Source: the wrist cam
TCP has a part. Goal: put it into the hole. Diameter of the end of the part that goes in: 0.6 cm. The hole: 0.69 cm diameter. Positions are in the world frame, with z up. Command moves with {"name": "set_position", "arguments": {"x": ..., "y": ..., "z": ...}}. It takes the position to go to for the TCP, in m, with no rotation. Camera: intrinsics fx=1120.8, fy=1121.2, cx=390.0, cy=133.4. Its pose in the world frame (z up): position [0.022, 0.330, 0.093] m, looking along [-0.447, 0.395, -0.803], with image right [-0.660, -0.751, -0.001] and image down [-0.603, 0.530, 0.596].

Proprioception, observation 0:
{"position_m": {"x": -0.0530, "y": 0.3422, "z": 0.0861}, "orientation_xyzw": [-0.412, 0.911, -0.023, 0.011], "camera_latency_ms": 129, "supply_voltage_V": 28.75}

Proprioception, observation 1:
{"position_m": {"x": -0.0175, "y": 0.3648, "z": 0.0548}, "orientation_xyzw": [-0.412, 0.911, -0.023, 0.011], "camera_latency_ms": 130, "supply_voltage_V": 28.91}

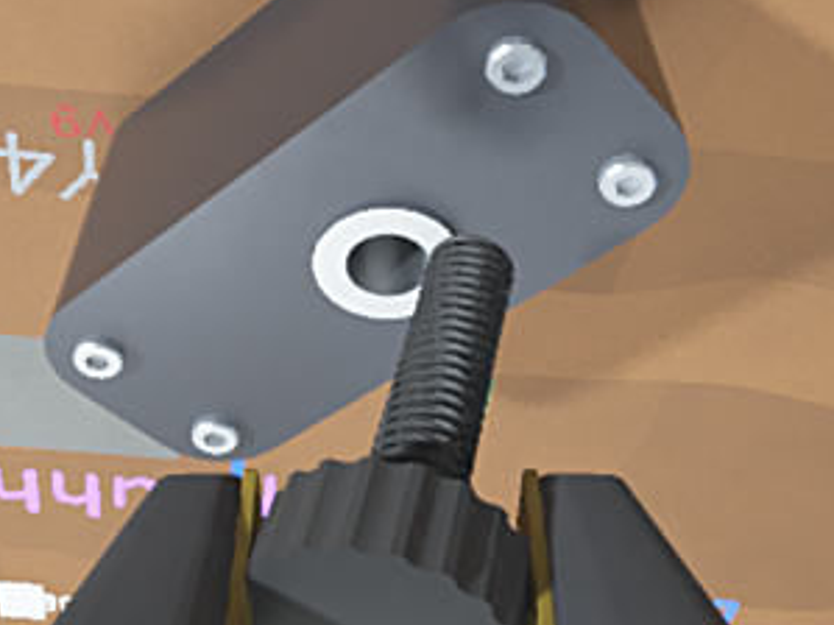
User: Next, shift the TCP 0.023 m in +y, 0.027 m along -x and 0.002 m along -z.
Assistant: {"name": "set_position", "arguments": {"x": -0.0445, "y": 0.3878, "z": 0.0528}}

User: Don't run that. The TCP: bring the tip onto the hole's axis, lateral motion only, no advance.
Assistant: {"name": "set_position", "arguments": {"x": -0.0201, "y": 0.3748, "z": 0.0548}}

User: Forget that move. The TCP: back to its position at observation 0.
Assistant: {"name": "set_position", "arguments": {"x": -0.0530, "y": 0.3422, "z": 0.0861}}
